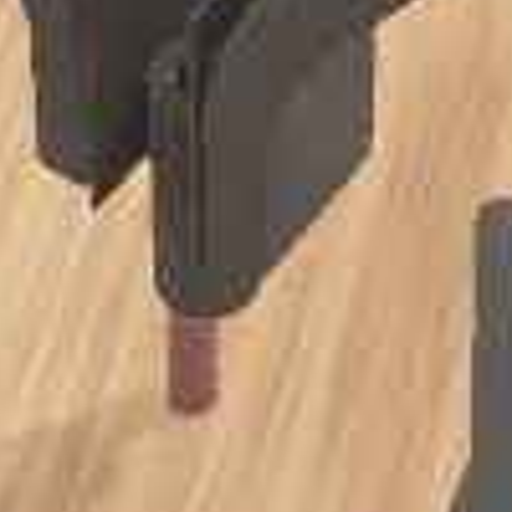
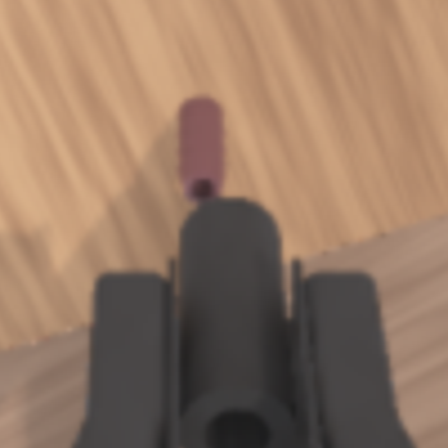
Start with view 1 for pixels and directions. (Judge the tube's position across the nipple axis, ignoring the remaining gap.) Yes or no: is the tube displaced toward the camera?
Yes

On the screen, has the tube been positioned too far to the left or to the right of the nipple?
It has been positioned too far to the right.
